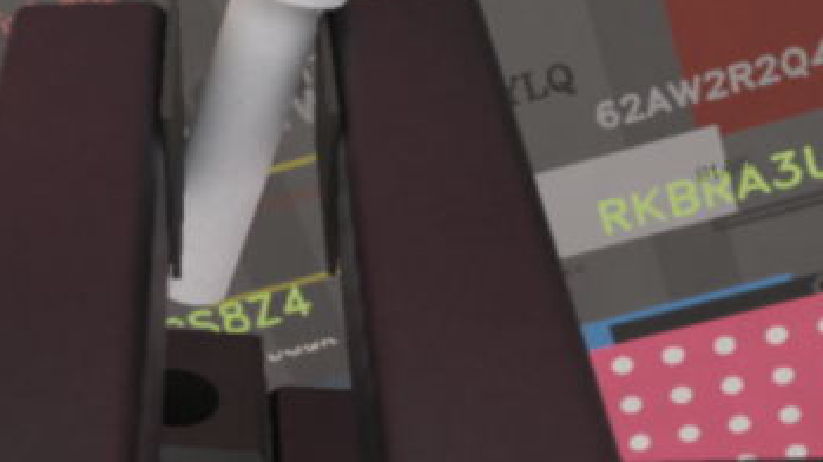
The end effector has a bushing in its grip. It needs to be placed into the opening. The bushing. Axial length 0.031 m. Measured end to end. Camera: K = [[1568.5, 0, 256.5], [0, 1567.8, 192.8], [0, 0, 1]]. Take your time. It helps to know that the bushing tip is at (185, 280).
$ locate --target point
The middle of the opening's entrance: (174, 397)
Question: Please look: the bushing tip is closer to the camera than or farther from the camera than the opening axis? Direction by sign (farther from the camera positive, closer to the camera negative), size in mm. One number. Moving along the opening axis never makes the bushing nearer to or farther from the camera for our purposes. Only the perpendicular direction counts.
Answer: 0
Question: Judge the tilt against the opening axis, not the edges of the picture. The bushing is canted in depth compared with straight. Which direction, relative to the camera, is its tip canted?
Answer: Toward the camera
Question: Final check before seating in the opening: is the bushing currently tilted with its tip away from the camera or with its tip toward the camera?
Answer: It is tilted with its tip 2.8° toward the camera.
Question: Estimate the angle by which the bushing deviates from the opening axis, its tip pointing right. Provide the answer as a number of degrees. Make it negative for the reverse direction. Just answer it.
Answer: -11.1
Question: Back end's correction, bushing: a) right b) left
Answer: b
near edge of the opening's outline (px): (171, 426)
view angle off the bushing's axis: 58.7°
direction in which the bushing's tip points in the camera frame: [-0.29, 0.84, 0.46]
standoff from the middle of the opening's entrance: 13 mm
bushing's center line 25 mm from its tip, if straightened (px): (210, 20)
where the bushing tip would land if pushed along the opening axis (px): (174, 397)
